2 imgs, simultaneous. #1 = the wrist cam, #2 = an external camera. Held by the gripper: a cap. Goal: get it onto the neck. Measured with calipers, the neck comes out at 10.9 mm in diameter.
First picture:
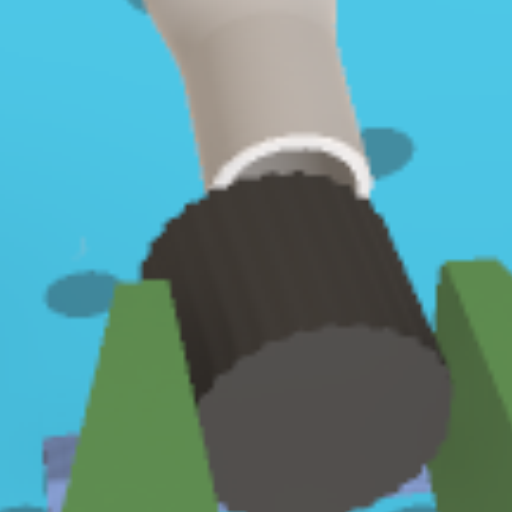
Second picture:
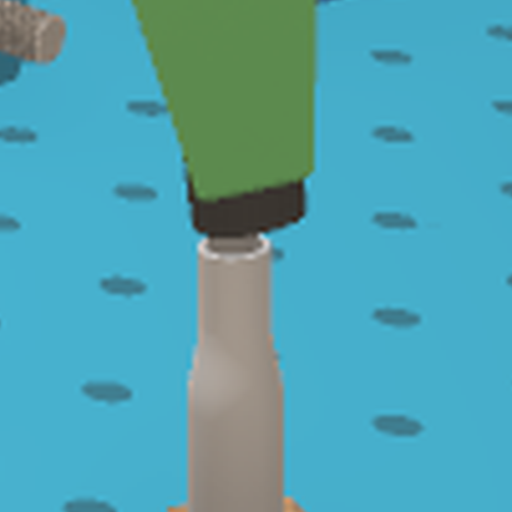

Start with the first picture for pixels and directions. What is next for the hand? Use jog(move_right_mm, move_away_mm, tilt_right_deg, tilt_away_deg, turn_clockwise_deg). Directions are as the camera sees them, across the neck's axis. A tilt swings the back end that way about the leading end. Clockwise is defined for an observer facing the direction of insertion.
jog(2.8, -1.5, -6, 5, 0)
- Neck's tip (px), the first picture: (290, 196)
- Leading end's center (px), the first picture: (263, 272)
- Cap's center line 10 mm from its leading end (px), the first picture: (301, 375)
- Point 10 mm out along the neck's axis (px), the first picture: (315, 306)
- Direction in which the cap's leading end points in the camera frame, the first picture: [-0.10, -0.64, 0.76]
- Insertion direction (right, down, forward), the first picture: [-0.03, -0.72, 0.69]
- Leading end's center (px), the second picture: (249, 218)
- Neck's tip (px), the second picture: (234, 244)
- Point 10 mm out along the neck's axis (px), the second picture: (233, 180)
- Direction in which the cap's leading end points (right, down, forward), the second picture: [0.19, 0.88, 0.45]
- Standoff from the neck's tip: 4.8 mm
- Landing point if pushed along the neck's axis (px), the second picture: (250, 249)
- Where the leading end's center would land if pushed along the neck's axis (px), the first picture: (252, 220)
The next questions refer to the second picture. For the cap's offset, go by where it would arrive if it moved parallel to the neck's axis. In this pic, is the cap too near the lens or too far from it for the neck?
Too near
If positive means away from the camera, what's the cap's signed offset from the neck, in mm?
-2.2 mm
